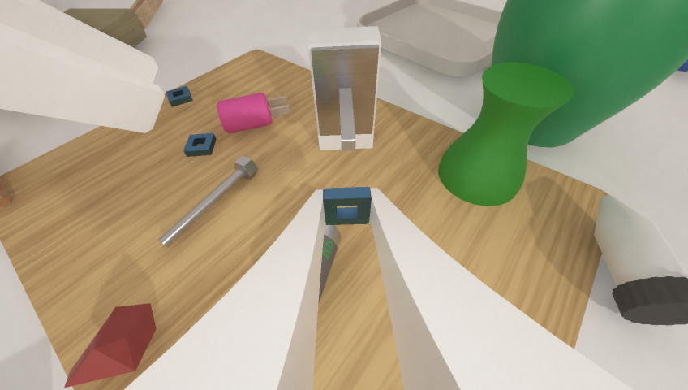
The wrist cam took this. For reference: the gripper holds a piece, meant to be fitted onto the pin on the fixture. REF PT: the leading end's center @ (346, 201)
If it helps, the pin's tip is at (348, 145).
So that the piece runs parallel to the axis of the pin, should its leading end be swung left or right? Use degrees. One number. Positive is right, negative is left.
0

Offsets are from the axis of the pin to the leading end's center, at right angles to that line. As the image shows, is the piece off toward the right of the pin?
No

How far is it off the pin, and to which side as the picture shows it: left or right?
2 mm to the left

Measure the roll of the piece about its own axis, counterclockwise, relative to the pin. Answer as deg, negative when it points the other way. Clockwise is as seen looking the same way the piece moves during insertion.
0

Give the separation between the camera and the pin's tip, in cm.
14.0 cm

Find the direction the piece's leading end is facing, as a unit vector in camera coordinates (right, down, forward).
[-0.01, -0.78, 0.62]

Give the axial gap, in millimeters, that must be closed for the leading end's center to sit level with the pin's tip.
34 mm

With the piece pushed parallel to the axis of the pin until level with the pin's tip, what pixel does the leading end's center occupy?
(344, 145)

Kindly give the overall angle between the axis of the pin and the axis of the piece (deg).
0°
